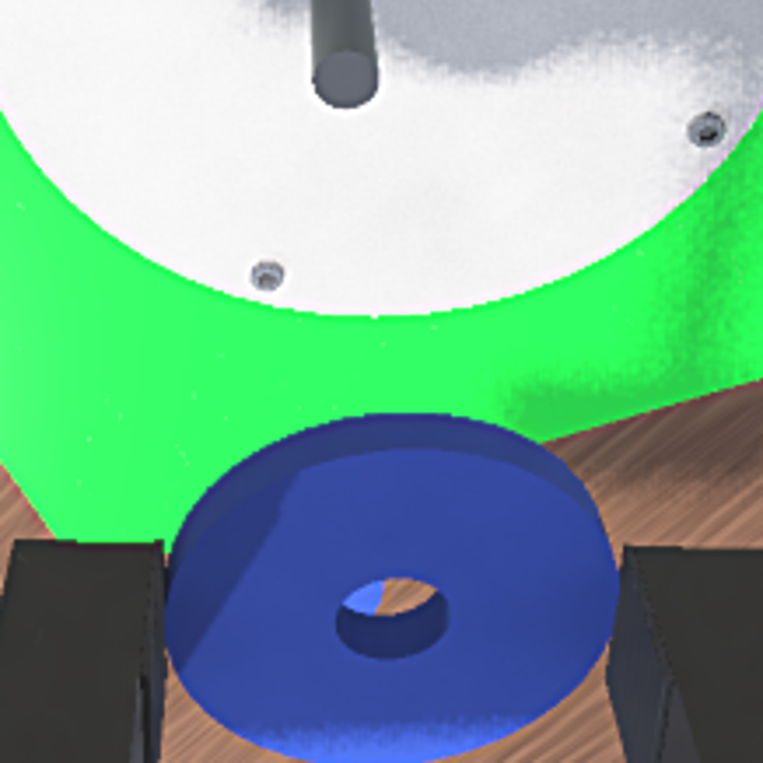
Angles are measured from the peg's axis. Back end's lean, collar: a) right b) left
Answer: a

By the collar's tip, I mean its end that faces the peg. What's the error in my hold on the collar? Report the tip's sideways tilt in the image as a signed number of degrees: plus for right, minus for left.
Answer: -4°

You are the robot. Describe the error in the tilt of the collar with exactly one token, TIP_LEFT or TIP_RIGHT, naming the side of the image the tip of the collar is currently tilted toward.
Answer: TIP_LEFT
